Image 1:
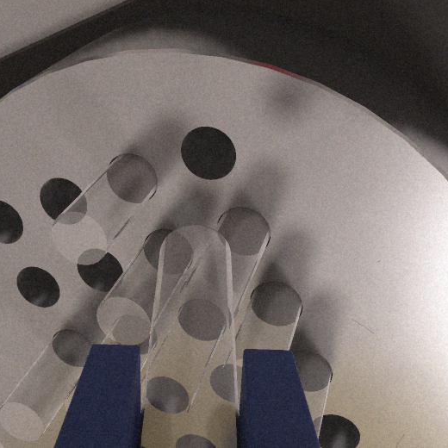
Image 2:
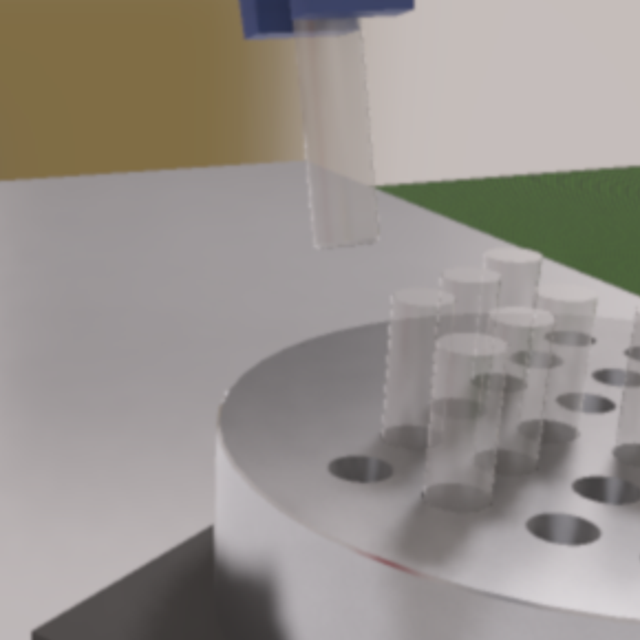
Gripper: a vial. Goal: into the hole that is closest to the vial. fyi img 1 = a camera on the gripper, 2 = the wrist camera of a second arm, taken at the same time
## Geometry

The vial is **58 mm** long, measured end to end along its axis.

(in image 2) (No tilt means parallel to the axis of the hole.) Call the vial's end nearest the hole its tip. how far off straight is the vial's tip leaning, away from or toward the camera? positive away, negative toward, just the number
-13°

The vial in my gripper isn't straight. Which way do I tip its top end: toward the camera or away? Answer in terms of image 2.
Toward the camera.

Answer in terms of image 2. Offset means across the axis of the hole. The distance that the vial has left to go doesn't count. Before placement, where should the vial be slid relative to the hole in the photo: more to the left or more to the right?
It should be slid more to the right.

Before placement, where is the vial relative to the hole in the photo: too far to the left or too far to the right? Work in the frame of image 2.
It's too far to the left.

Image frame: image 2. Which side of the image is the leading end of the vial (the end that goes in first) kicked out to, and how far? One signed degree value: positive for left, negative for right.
-9°

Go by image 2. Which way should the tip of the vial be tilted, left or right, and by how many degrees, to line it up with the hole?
Left, 9 degrees

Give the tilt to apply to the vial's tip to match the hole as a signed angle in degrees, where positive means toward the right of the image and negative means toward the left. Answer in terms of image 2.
-9°

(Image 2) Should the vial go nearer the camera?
Yes

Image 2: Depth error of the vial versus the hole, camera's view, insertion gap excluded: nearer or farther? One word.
farther
